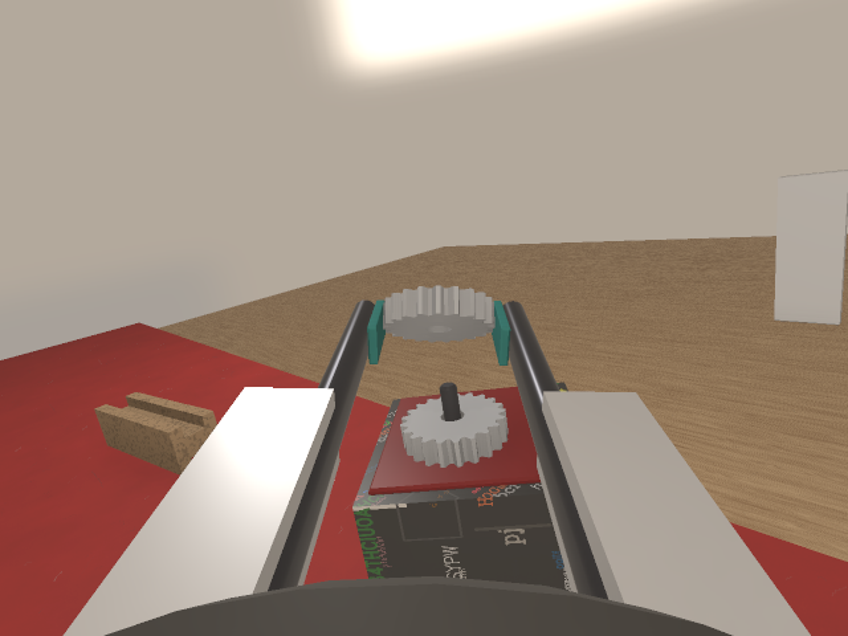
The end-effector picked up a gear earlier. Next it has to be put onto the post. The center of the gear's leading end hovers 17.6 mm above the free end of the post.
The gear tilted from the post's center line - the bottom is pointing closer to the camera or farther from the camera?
closer

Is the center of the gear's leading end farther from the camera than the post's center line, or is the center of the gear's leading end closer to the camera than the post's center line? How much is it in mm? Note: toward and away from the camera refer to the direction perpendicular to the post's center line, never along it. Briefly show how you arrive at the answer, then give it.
Bottom at [438, 329], post at [447, 384]
Gap along the axis ≈ 17.6 mm
Pushed straight on, it lands at [447, 385]
Its miss has a component of 0.9 px closer to the camera
Scale that way ≈ 1.32 px/mm
Offset = 0.9 / 1.32 = 0.7 mm
Final answer: closer, 0.7 mm

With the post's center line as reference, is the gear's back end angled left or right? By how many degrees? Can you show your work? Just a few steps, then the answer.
Bottom at [438, 329]
10 mm back along its center line: [438, 296]
If it were straight, that would be at [433, 295]
The difference has a component of 5.1 px right
At about 3.47 px/mm, that's 5.1 / 3.47 = 1.5 mm
Its back end leans asin(1.5 / 10) = 9° that way, so its bottom points left
Final answer: right, 9°

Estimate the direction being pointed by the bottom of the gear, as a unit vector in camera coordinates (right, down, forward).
[-0.01, 0.96, -0.28]

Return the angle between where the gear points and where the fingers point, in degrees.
128°
